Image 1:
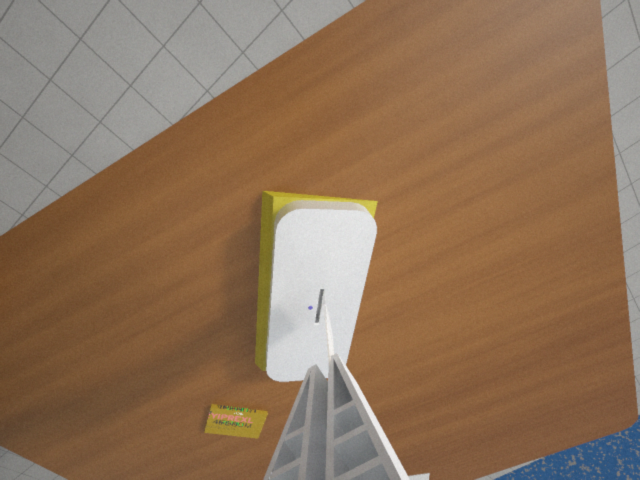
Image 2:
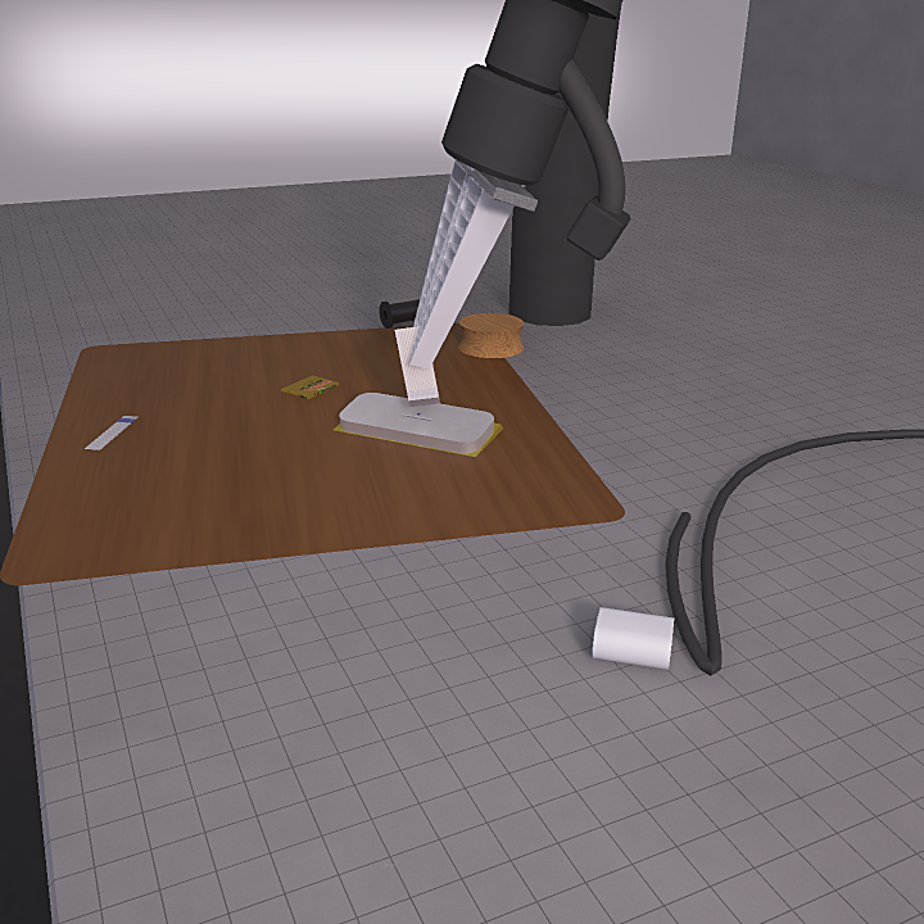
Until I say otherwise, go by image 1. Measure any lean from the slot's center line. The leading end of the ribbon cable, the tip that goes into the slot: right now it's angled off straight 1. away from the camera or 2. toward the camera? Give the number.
2
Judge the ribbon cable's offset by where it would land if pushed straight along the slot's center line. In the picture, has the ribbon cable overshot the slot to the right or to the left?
It has overshot to the right.
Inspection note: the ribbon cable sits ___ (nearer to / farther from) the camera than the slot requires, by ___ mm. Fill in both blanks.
Nearer to, 6.5 mm
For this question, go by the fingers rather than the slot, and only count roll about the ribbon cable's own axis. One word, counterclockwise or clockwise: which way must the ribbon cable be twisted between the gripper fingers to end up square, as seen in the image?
counterclockwise
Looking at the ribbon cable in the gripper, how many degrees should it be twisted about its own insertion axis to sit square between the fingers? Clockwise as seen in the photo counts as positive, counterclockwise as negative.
-19°
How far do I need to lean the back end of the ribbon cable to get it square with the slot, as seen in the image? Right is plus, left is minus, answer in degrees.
9°
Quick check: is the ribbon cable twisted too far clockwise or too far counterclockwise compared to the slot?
counterclockwise
